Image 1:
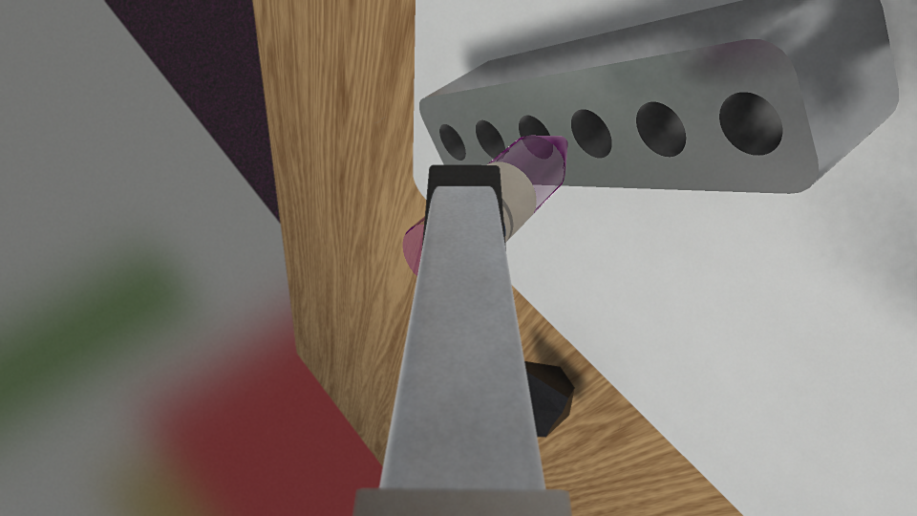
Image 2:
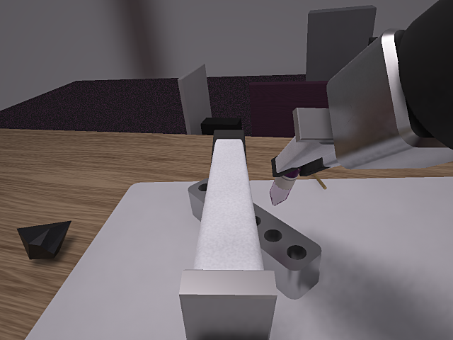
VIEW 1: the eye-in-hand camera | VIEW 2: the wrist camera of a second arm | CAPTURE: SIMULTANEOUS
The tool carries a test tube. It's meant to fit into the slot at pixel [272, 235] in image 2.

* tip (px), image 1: (560, 142)
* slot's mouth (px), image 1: (660, 129)
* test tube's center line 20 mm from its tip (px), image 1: (530, 170)
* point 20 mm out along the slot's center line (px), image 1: (618, 160)
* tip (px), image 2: (274, 204)
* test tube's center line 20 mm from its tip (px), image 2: (279, 192)
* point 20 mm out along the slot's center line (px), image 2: (272, 221)
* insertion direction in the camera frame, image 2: [0.10, 0.86, 0.51]
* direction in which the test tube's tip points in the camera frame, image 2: [-0.16, 0.68, 0.71]
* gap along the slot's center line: 30.7 mm
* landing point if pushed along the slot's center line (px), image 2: (274, 226)
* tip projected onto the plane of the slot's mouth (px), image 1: (627, 98)

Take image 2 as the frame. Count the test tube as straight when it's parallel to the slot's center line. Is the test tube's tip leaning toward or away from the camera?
It's leaning away from the camera.

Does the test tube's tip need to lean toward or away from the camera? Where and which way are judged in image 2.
It needs to lean toward the camera.

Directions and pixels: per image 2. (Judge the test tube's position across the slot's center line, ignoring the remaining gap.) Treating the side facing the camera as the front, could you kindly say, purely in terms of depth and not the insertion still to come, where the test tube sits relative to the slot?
Behind it

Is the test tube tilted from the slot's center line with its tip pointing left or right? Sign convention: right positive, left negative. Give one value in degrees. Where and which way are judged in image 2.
-16
